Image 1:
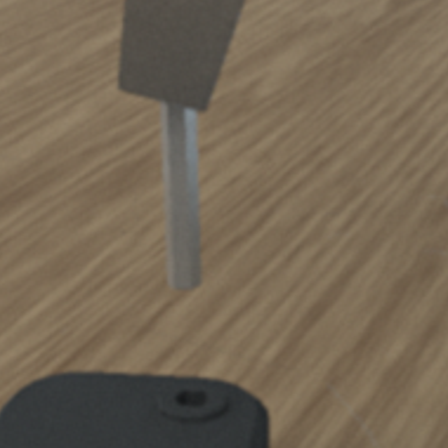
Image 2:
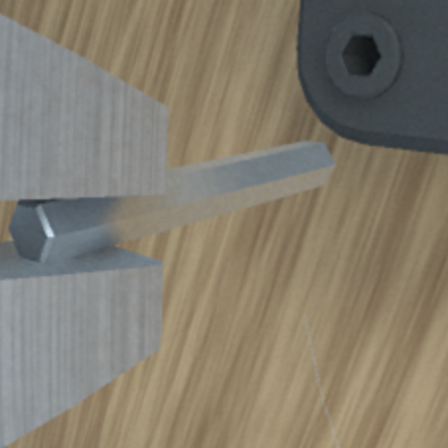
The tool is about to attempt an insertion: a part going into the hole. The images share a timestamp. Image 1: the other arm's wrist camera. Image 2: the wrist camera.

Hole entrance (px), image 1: (192, 397)
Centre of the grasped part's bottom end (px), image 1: (184, 286)
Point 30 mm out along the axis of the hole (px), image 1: (184, 189)
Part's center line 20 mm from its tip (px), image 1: (179, 146)
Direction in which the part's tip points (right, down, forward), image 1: [0.05, 0.95, 0.29]
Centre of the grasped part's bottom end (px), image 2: (315, 162)
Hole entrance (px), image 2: (359, 55)
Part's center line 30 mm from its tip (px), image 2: (99, 215)
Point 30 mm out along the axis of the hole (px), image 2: (182, 32)
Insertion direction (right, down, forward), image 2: [0.55, 0.02, 0.83]
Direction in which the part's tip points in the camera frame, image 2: [0.54, -0.08, 0.84]
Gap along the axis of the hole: 0.0114 m
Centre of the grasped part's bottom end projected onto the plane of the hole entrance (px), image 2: (371, 159)
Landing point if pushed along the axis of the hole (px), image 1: (187, 358)
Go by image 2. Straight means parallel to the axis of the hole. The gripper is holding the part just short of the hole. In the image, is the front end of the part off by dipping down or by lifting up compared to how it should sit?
up
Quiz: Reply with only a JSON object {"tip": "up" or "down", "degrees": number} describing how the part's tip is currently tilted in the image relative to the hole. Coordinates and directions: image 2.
{"tip": "up", "degrees": 6}
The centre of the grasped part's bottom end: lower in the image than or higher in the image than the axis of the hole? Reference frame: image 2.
Lower
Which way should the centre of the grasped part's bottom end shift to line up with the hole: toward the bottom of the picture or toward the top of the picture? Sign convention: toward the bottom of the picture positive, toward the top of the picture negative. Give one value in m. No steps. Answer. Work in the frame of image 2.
-0.0114
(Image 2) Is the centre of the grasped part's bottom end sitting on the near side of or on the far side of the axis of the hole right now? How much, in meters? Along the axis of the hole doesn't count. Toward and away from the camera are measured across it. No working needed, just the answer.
Near side, 0.0020 m
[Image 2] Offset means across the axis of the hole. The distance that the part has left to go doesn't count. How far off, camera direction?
2.0 mm too close to the camera.
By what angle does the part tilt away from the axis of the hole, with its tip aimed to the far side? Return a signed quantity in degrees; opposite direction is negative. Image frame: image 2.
1
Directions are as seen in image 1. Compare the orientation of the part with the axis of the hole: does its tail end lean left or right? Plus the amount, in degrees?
0 deg
